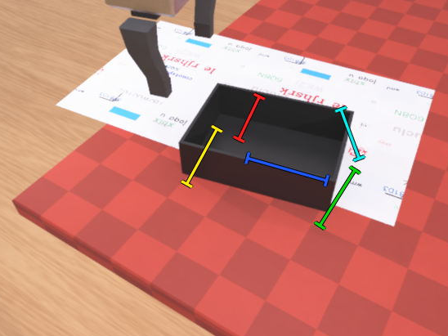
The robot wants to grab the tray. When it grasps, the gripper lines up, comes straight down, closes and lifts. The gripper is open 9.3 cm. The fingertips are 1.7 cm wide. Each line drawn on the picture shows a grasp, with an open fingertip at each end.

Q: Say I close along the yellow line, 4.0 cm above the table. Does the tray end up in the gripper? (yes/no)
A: yes
